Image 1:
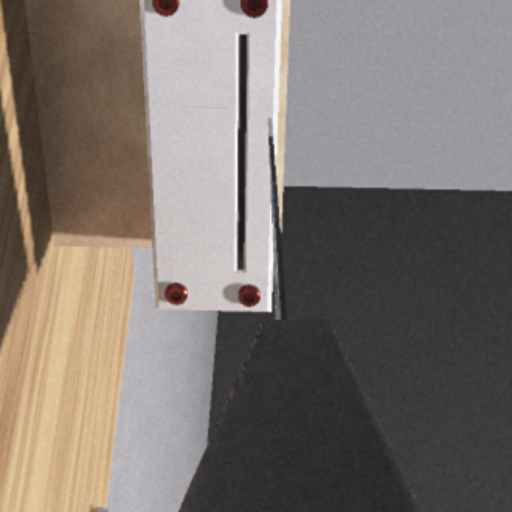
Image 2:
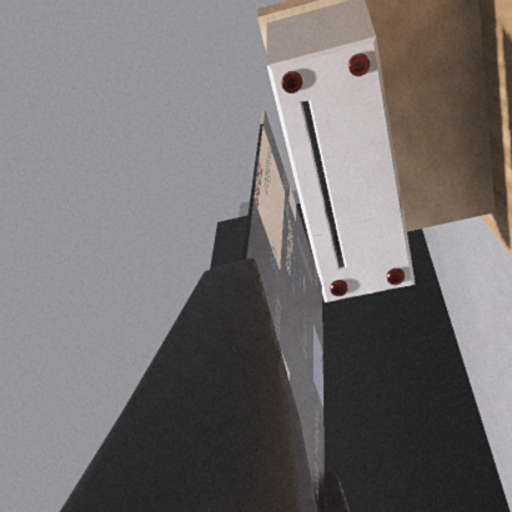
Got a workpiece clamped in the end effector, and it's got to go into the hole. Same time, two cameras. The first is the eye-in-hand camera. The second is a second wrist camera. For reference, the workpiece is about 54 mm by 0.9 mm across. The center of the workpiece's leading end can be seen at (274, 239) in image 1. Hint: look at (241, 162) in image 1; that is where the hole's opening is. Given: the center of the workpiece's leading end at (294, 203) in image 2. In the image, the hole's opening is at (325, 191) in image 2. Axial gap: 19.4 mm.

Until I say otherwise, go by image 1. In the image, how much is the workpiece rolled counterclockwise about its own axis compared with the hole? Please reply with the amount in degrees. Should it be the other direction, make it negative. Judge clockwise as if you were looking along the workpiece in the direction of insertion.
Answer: 4
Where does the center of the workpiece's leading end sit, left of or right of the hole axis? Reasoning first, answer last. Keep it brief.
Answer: Tip at (274, 239), hole at (241, 162)
Gap along the axis ≈ 19.4 mm
Pushed straight in, it lands at (275, 199)
Its miss has a component of 35.3 px right
Scale that way ≈ 4.42 px/mm
Offset = 35.3 / 4.42 = 8.0 mm
Answer: right
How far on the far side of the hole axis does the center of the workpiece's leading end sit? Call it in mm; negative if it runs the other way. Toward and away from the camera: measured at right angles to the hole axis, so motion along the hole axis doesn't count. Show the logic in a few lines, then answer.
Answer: Image 1: tip at (274, 239), hole at (241, 162)
Image 2: tip at (294, 203), hole at (325, 191)
Let g be the gap along the axis, d the offset away from image 1's camera, and s the offset to the right in image 1
s ≈ 8.0 mm
In image 1 it looks 15.3 mm out along the axis: 0.4 g + 0.91 d - 0.04 s = 15.3
In image 2 it looks 2.2 mm out along the axis: 0.47 g - 0.88 d + 0.06 s = 2.2
Solving: g = 19.6 mm, d = 8.5 mm
Answer: 8.5
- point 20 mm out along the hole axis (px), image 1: (238, 202)
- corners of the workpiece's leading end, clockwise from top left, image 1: (267, 124), (272, 124), (280, 338), (276, 338)
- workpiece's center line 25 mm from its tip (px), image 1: (278, 304)
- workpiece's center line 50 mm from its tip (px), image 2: (289, 310)
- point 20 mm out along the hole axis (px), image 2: (329, 226)
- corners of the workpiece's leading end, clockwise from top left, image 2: (263, 115), (266, 114), (320, 281), (317, 281)
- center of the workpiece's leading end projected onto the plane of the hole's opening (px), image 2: (292, 170)
